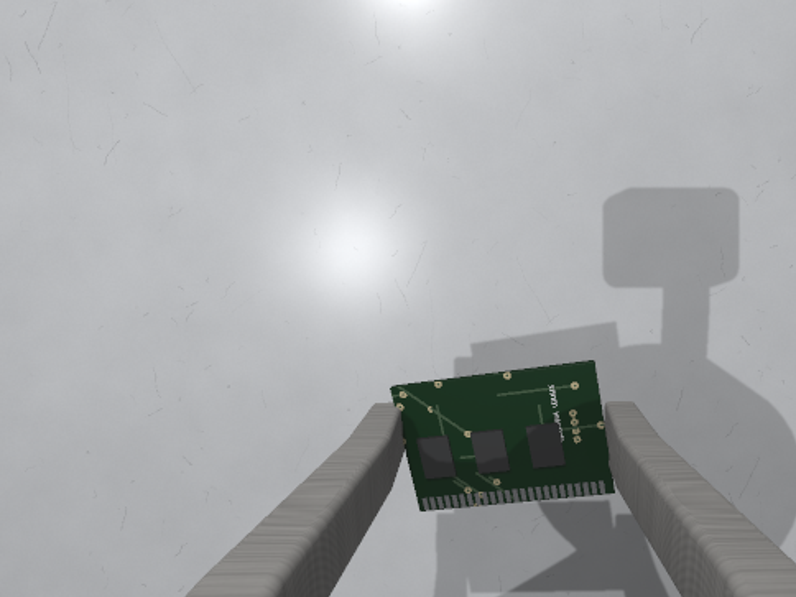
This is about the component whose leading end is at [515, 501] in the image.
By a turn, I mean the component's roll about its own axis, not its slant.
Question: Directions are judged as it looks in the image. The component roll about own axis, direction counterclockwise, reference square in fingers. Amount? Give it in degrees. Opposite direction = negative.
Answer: -7
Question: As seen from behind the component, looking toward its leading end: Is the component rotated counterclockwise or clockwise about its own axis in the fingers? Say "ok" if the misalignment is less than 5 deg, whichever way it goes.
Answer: Clockwise
